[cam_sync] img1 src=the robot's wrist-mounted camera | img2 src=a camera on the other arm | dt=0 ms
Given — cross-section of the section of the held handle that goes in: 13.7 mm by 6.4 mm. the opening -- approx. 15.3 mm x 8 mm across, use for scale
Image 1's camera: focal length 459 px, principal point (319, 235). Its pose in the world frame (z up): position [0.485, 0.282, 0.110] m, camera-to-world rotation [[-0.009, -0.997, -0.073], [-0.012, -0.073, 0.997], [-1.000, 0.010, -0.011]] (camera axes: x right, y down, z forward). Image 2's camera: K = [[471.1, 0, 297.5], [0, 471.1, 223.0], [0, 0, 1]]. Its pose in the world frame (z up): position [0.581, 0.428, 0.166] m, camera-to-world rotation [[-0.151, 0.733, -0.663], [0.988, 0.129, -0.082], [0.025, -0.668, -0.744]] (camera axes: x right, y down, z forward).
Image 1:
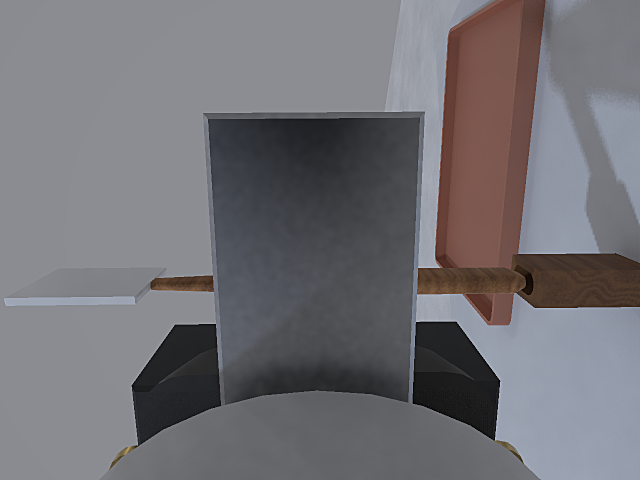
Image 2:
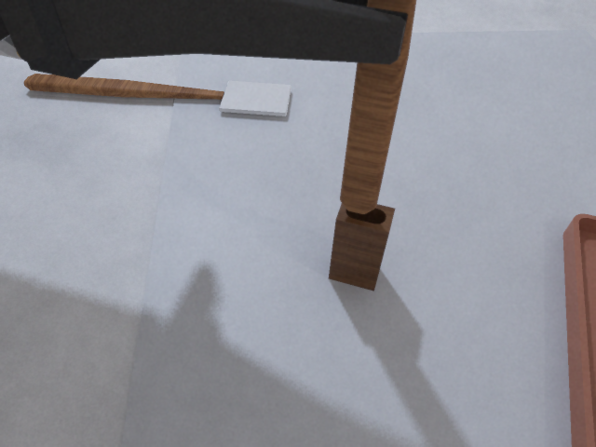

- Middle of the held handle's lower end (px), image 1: (520, 279)
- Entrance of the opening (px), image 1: (523, 279)
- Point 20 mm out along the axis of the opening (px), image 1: (465, 280)
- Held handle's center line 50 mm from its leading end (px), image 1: (372, 281)
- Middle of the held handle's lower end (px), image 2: (356, 209)
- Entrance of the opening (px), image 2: (365, 213)
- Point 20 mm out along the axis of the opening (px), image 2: (373, 173)
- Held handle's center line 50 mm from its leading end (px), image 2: (377, 90)
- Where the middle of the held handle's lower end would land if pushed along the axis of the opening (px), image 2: (356, 213)
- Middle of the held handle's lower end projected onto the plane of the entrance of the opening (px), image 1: (528, 279)

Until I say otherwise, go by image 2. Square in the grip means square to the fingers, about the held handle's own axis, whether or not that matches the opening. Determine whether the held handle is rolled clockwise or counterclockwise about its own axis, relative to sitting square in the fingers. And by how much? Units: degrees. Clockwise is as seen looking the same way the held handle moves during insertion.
0 deg
